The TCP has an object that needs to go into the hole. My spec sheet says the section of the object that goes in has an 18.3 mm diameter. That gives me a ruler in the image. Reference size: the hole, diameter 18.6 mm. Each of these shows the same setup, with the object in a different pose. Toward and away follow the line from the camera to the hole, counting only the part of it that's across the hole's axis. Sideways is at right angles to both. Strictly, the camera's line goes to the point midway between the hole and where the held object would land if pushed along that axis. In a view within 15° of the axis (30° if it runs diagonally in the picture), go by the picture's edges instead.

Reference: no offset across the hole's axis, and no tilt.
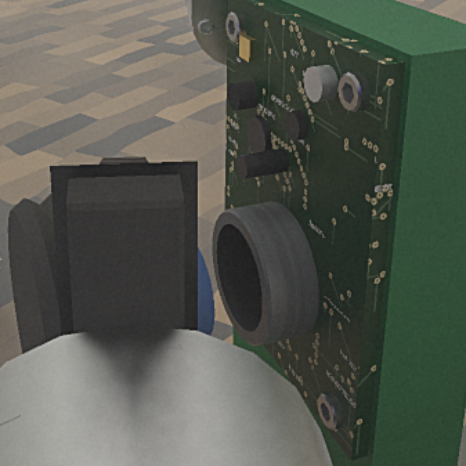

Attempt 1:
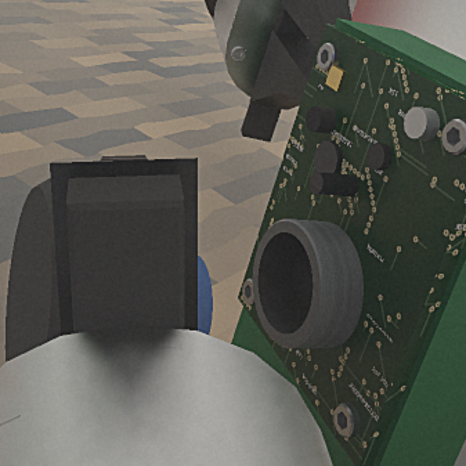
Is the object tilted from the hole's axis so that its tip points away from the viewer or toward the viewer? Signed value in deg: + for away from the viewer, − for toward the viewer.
-4
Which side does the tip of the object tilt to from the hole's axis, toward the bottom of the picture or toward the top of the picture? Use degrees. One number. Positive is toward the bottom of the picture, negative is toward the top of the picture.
1
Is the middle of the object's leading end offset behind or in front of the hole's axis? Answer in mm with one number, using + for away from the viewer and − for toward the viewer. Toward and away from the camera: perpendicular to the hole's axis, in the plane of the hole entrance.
-3.7
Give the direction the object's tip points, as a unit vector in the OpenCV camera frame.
[0.95, 0.12, 0.30]

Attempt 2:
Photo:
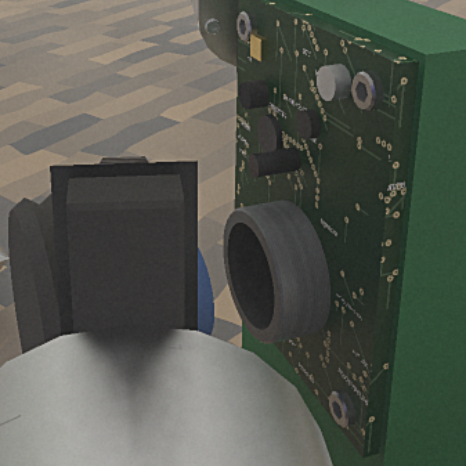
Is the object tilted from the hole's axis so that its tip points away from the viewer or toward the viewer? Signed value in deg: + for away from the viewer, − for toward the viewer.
0
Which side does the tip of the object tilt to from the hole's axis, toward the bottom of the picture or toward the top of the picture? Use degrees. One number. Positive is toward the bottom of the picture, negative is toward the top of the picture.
0
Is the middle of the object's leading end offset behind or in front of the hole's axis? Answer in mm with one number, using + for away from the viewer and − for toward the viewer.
0.0
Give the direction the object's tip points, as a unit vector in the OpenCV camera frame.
[0.95, -0.12, 0.28]

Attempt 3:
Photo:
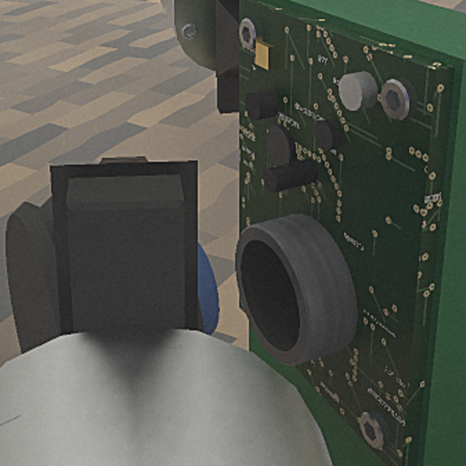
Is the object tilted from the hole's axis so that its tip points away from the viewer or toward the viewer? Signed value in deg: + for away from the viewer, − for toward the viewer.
1
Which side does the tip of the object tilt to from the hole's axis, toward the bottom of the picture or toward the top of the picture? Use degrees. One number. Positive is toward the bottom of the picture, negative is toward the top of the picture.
1
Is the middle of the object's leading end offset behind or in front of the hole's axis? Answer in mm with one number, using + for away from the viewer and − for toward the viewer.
6.7
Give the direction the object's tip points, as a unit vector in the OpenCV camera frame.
[0.93, -0.15, 0.35]

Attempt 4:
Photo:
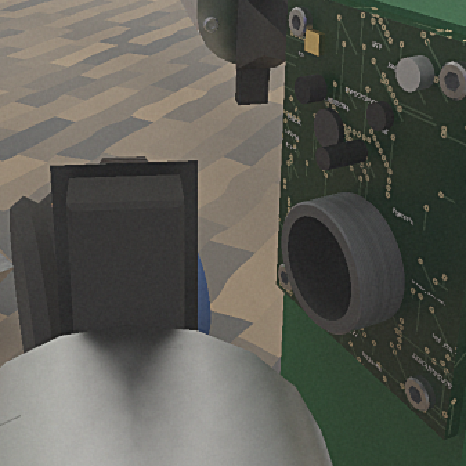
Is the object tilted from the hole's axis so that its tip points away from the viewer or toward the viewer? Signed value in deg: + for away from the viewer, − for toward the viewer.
-7
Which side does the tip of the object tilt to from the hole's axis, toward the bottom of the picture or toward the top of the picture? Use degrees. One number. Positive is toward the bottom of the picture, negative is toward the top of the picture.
5
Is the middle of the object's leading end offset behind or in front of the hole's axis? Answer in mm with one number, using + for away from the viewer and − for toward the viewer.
3.2
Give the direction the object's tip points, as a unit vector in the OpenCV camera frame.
[0.97, -0.11, 0.23]

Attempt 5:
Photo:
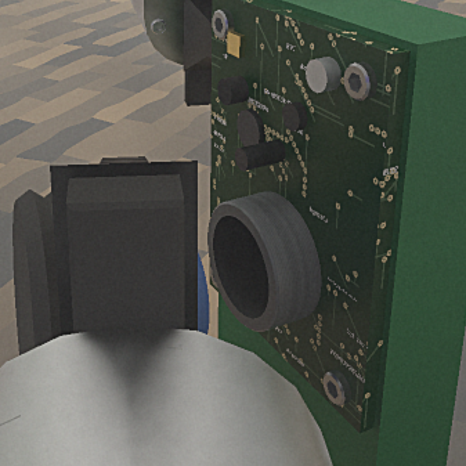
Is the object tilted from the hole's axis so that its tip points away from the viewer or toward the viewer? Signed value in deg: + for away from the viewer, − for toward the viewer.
-7
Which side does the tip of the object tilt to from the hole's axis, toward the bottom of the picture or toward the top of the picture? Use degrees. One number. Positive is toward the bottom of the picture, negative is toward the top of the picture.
9
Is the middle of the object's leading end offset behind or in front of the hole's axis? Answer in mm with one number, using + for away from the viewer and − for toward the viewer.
-2.4
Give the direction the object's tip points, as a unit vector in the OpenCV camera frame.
[0.97, -0.05, 0.23]

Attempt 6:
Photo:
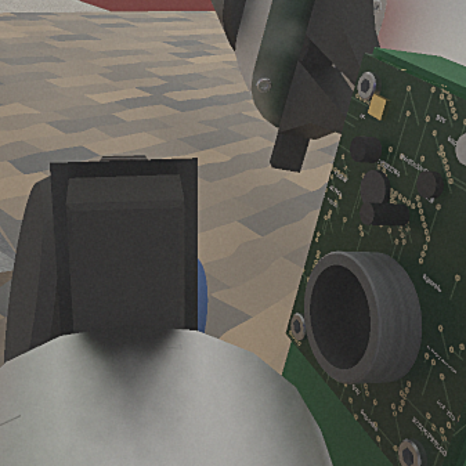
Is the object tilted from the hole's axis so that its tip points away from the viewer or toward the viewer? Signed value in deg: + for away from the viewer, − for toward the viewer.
-6
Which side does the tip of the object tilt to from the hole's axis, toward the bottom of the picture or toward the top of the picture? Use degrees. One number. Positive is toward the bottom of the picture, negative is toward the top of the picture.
5
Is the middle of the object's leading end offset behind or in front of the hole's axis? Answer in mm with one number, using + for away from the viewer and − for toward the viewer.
-0.7
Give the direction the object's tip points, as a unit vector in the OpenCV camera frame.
[0.96, 0.15, 0.23]

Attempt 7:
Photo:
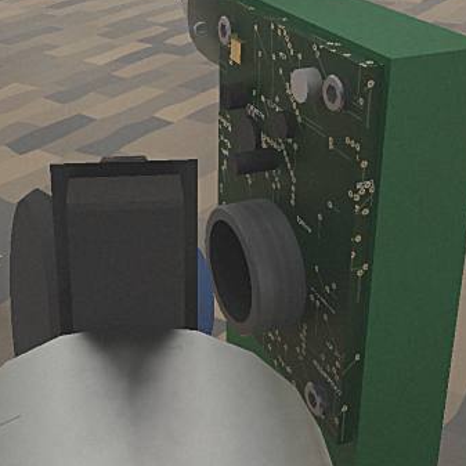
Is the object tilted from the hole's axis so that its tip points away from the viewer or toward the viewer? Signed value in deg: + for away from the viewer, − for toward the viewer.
3
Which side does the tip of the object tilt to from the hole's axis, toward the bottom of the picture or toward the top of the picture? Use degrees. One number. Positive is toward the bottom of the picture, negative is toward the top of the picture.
5
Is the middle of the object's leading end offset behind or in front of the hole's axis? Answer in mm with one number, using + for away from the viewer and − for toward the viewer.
-4.6
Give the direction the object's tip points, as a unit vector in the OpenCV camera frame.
[0.95, -0.02, 0.31]
